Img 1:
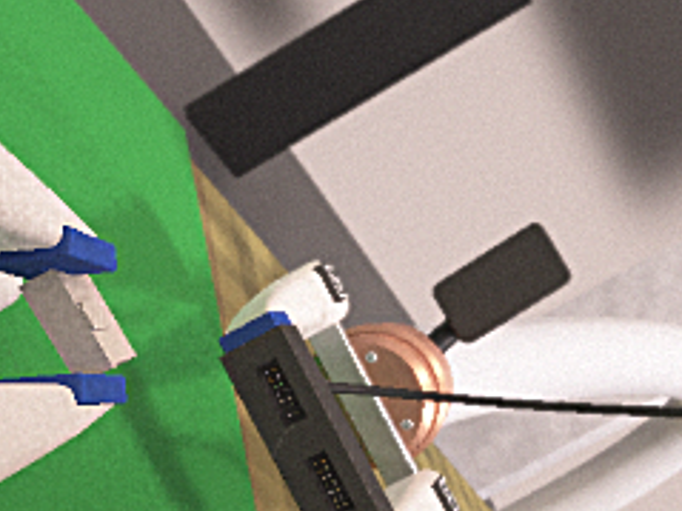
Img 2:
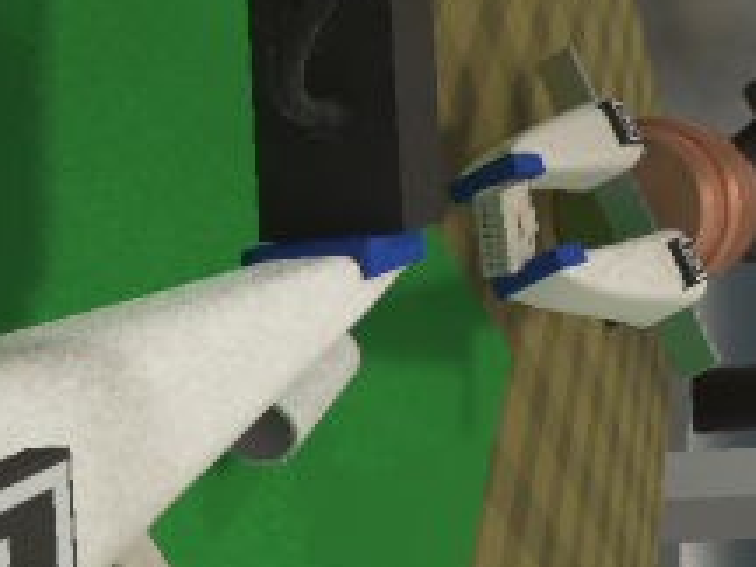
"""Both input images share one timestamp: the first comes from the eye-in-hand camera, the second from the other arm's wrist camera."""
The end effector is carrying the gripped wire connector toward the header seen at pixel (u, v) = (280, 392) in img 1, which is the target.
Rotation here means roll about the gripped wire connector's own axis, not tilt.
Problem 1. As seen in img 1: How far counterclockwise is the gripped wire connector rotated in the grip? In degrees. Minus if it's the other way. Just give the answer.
23
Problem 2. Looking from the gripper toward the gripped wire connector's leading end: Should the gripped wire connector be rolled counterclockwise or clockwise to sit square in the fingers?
Clockwise
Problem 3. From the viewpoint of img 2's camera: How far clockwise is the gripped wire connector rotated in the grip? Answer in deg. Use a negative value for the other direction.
23
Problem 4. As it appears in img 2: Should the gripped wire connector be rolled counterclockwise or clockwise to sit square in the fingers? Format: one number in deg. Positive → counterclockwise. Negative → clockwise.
23
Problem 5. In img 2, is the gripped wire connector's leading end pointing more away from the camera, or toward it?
Toward
